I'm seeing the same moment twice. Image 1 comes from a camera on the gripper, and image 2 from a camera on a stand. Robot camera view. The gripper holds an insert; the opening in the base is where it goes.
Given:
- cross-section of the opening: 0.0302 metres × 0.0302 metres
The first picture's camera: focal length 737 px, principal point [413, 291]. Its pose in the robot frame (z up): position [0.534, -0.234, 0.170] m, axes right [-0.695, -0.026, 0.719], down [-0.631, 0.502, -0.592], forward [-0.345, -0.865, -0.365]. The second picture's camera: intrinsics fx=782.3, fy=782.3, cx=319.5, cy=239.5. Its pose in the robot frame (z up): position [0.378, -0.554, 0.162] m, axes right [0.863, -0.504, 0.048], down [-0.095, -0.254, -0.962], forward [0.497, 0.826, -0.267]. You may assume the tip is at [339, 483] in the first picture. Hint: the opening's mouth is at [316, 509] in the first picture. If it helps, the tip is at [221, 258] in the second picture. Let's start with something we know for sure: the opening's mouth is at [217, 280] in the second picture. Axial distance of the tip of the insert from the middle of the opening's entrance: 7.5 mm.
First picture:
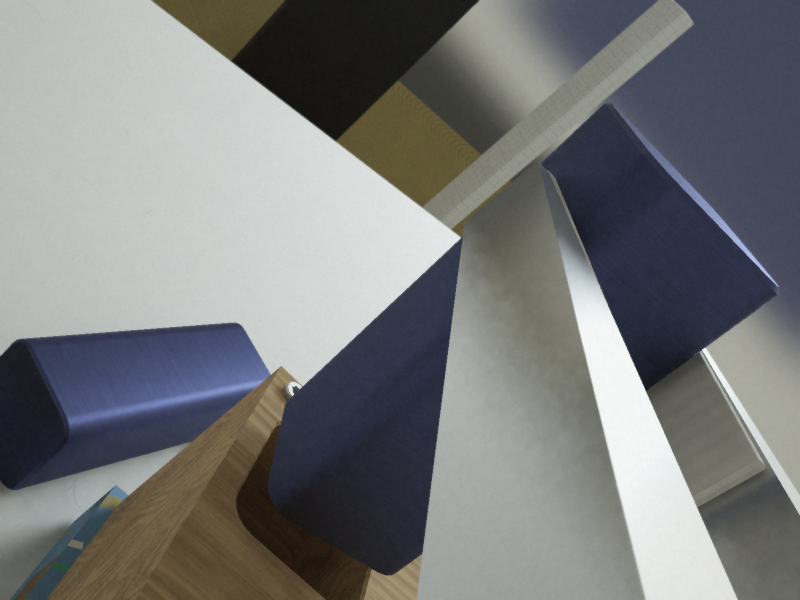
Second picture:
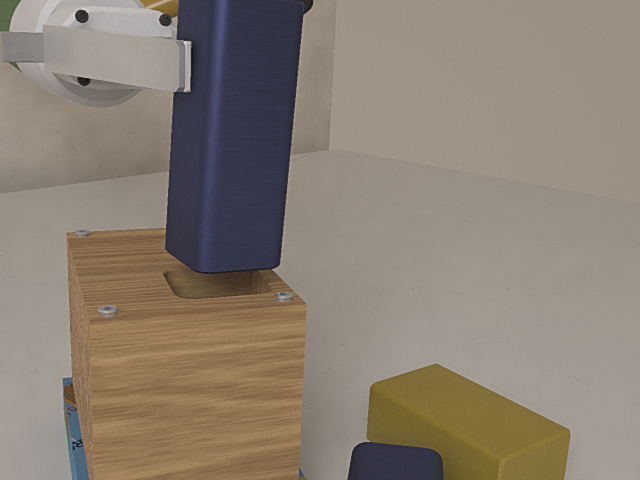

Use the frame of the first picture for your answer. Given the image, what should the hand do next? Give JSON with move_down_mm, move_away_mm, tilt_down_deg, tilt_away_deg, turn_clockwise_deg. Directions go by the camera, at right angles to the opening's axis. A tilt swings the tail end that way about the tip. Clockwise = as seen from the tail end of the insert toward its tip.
{"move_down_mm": 1.5, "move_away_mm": -0.1, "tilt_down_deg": 3, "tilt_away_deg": 1, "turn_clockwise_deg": 11}
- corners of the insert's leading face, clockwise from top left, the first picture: [288, 394], [396, 466], [394, 582], [264, 506]
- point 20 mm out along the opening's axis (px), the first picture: [390, 456]
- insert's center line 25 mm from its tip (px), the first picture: [431, 407]
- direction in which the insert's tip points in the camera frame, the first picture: [-0.68, 0.63, 0.38]
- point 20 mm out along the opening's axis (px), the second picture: [217, 219]
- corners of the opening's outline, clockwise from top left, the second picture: [161, 269], [249, 263], [276, 292], [179, 299]
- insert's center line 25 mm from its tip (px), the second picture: [227, 181]
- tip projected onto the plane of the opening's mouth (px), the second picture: [221, 280]
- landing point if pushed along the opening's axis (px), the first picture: [312, 503]
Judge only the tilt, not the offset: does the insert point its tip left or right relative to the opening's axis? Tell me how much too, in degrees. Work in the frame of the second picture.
3.2° left
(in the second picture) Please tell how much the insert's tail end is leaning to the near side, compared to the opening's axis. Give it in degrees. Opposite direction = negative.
-0.8
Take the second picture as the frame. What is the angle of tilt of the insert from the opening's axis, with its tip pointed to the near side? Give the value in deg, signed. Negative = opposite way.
0.8
